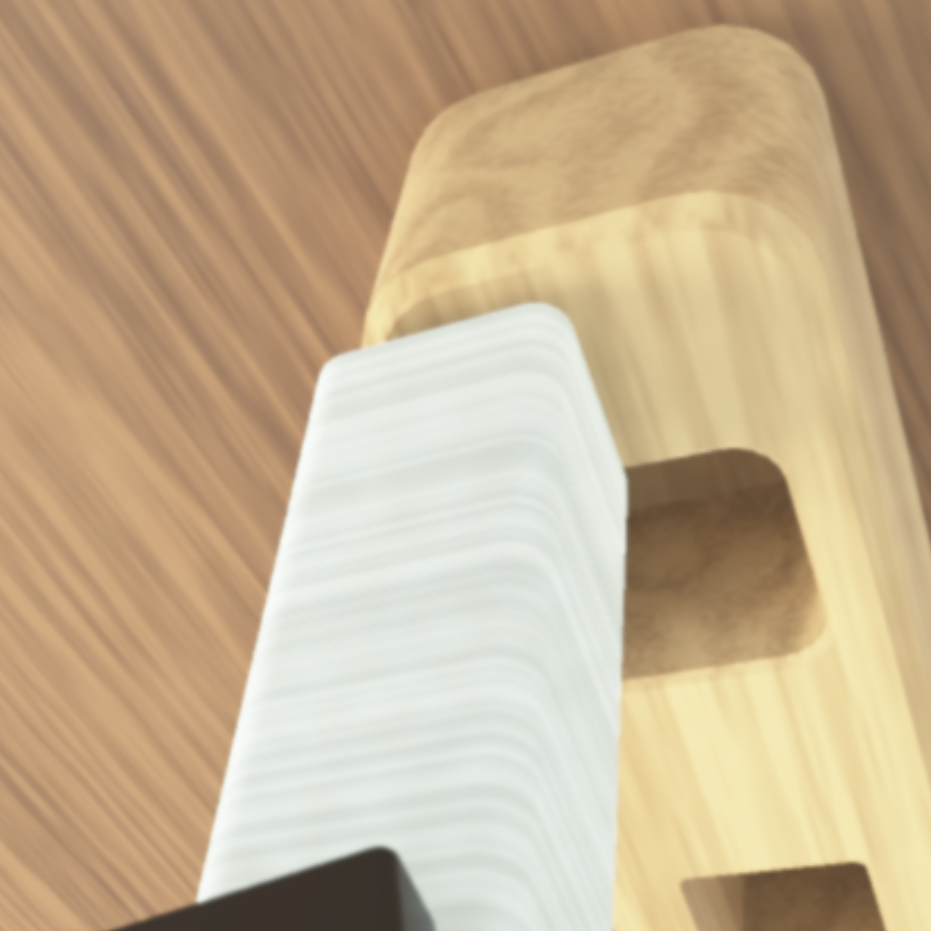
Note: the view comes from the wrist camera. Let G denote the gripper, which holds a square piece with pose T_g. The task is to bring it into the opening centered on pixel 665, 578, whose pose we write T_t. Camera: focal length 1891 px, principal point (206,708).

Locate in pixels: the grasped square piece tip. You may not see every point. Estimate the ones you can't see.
(473,435)

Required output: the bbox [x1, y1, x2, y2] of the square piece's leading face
[308, 294, 635, 558]

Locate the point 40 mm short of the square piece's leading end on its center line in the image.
(423,825)

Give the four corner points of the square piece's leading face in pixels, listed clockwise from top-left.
(308,364), (561,294), (635,504), (397,558)

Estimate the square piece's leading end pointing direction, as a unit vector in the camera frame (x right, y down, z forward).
[0.17, -0.69, 0.70]

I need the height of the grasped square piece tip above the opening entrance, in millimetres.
2.6 mm

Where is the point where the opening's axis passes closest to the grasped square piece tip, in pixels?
(663,600)

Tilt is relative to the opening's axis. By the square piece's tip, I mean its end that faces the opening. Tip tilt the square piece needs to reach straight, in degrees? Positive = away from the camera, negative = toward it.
-1.8°

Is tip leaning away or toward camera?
away

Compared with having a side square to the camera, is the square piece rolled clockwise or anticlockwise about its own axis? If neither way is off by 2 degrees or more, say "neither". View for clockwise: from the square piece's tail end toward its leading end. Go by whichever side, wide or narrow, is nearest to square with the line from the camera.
Anticlockwise

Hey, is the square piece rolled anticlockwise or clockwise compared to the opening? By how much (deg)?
0.0 degrees

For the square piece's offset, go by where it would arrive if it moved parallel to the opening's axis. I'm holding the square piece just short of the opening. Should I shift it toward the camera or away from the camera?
I should shift it away from the camera.

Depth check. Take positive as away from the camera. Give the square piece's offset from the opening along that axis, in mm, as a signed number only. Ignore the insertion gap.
-14.1

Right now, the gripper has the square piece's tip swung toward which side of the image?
Left

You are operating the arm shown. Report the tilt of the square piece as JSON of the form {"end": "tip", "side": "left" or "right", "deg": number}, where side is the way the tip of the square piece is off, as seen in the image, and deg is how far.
{"end": "tip", "side": "left", "deg": 2.7}
